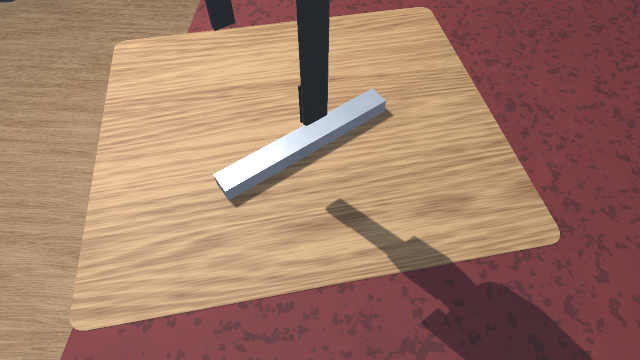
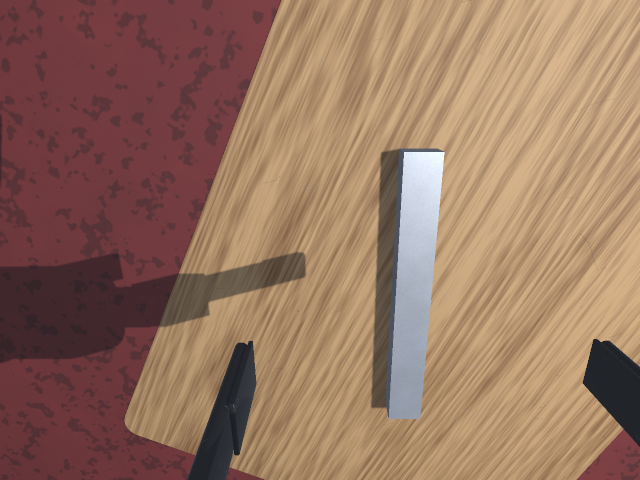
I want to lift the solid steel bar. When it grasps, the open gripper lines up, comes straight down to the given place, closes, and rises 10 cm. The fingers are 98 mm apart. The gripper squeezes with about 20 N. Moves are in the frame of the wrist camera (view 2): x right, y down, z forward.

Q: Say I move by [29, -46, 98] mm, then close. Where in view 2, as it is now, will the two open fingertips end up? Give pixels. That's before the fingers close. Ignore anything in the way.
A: [337, 223] and [520, 221]

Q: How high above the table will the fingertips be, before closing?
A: 23 mm

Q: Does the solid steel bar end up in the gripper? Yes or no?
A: No
